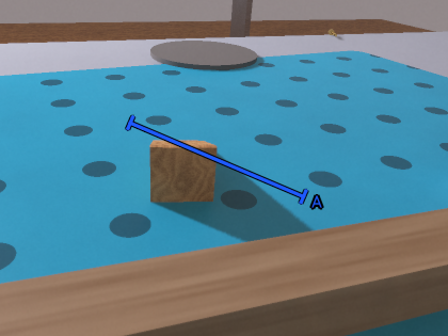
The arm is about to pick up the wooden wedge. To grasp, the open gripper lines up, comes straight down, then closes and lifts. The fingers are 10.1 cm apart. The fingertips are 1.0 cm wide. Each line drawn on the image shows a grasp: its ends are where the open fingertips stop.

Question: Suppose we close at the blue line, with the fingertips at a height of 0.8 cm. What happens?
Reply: It slips out of the fingers as they lift.
